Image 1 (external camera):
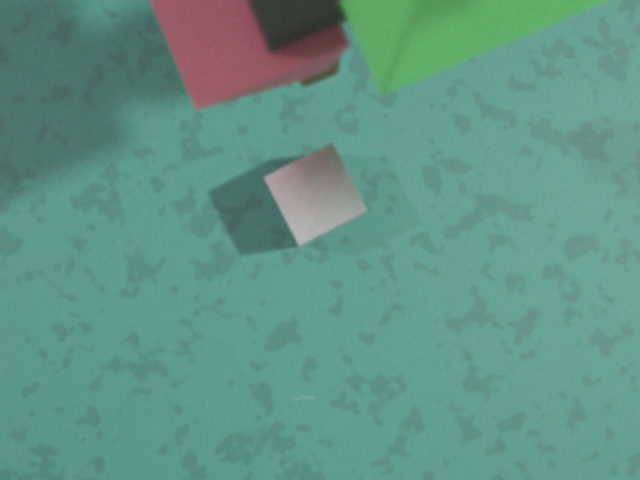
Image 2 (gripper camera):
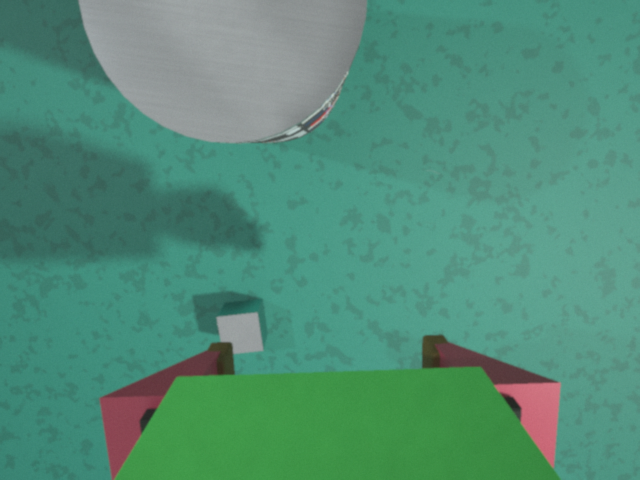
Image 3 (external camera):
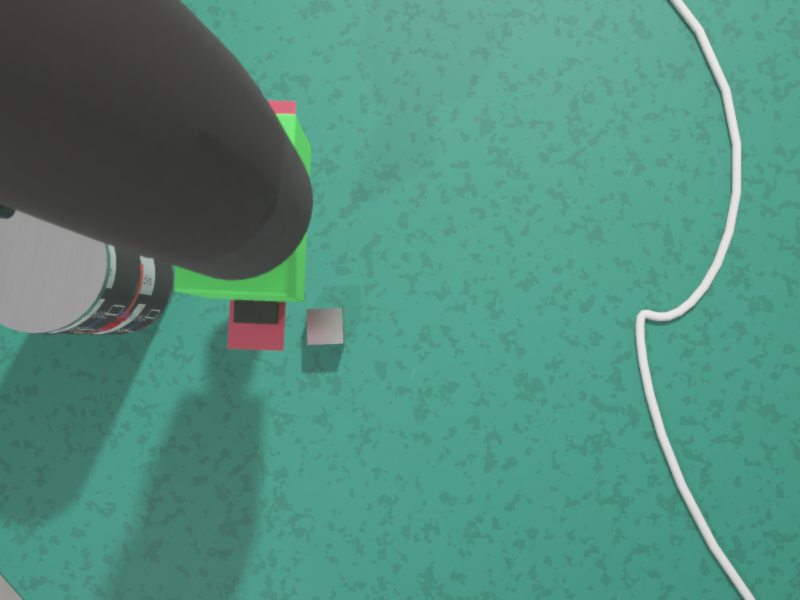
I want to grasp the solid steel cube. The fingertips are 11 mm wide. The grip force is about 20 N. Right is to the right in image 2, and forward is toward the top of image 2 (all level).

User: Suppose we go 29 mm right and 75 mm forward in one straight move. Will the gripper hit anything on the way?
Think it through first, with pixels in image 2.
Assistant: Path of the gripper's tip: (327, 356) to (423, 134)
Height above the table: 89 mm to 89 mm
After 69 mm, a finger hits the can at (233, 141).
Answer: Yes
